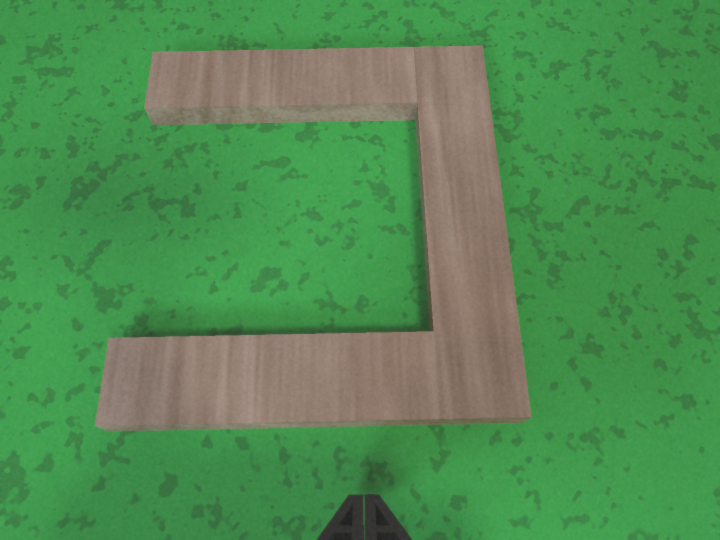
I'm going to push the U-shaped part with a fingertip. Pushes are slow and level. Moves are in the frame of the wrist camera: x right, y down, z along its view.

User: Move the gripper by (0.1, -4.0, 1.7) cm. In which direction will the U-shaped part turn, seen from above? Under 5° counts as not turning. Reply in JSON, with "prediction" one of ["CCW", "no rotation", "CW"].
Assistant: {"prediction": "no rotation"}
